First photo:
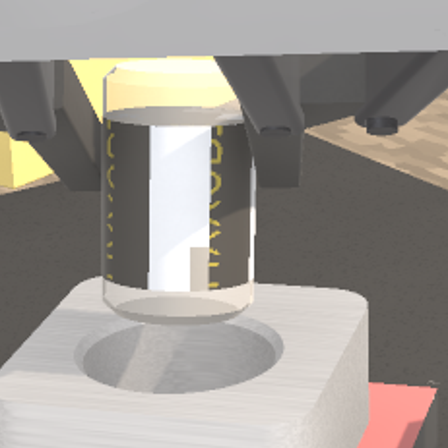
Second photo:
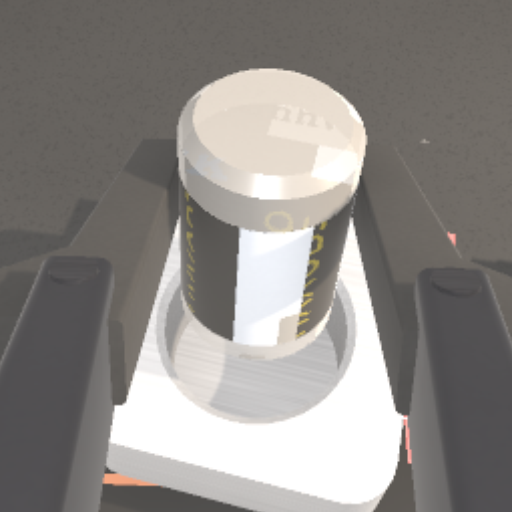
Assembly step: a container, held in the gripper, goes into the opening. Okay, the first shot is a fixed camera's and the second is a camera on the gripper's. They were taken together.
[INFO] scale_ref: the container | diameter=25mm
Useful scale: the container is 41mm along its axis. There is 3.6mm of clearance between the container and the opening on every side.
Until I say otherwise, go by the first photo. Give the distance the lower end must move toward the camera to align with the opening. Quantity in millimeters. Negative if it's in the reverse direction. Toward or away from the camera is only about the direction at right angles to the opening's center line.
1.0

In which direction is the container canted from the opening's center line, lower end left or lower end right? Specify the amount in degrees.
Left, 4 deg

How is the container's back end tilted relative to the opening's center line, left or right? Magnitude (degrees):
Right, 4 deg

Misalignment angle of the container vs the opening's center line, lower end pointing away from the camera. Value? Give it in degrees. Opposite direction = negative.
-9

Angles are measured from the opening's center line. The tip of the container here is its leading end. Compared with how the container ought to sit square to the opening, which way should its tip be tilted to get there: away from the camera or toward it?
Away from the camera

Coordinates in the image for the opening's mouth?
(178,349)

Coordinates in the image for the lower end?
(177,310)

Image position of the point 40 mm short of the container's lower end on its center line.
(180,70)

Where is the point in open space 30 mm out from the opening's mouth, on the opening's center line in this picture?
(169,179)

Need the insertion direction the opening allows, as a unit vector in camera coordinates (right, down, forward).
[0.06, 0.93, 0.36]

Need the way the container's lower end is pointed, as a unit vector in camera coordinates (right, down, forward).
[-0.01, 0.98, 0.21]

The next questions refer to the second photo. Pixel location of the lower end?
(256,299)

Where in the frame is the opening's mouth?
(256,321)

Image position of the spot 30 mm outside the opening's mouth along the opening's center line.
(257,234)

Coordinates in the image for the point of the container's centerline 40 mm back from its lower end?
(272,122)

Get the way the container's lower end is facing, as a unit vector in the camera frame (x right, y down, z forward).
[-0.05, 0.72, 0.69]

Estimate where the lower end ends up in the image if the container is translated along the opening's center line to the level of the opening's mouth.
(256,316)

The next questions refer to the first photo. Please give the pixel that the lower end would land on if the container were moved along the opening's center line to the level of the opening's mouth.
(178,347)
